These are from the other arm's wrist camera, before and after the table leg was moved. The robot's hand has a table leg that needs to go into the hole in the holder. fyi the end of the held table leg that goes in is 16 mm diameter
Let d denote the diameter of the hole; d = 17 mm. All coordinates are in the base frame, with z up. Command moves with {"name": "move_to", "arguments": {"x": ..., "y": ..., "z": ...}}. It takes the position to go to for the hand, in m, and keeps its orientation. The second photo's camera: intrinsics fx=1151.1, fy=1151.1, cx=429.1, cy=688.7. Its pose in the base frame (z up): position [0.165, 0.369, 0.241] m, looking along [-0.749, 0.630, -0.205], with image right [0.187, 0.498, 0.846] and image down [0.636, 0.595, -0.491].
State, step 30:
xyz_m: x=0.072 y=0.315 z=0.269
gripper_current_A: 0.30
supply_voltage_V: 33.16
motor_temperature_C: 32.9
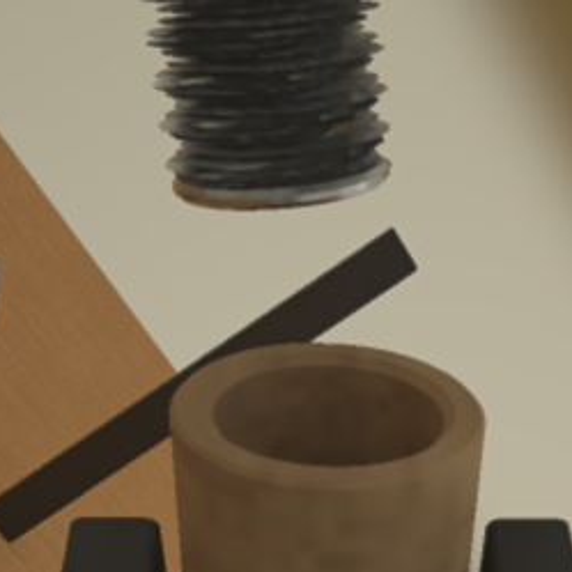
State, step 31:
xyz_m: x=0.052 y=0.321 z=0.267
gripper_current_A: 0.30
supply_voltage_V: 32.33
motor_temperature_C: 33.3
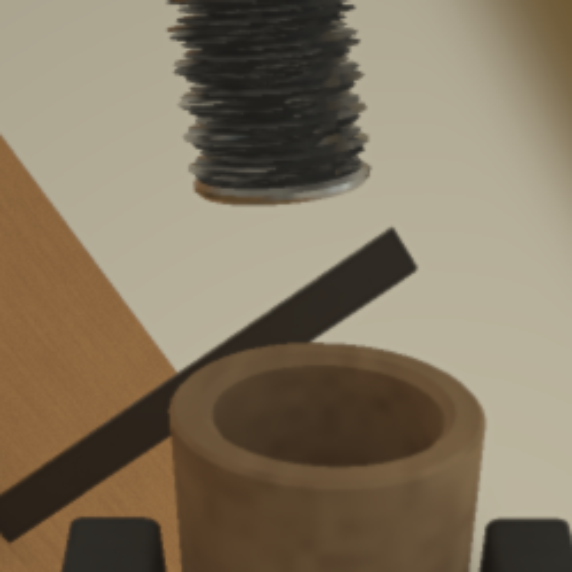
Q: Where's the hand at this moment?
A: x=0.052 y=0.321 z=0.267

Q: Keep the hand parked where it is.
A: {"name": "move_to", "arguments": {"x": 0.052, "y": 0.321, "z": 0.267}}
